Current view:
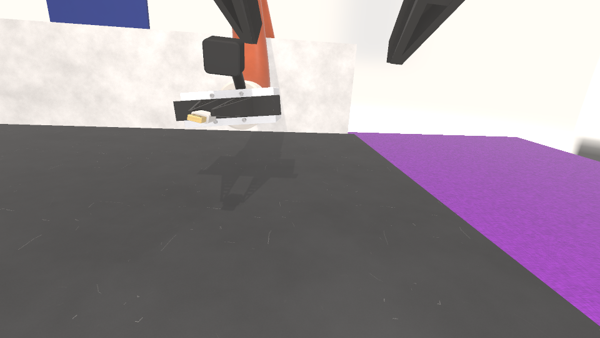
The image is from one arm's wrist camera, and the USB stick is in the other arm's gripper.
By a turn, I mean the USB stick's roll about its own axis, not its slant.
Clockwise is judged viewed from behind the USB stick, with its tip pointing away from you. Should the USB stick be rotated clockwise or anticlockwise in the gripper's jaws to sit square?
Clockwise
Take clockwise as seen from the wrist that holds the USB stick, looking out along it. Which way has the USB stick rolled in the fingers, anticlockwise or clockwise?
Anticlockwise
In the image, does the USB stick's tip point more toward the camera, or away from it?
Toward
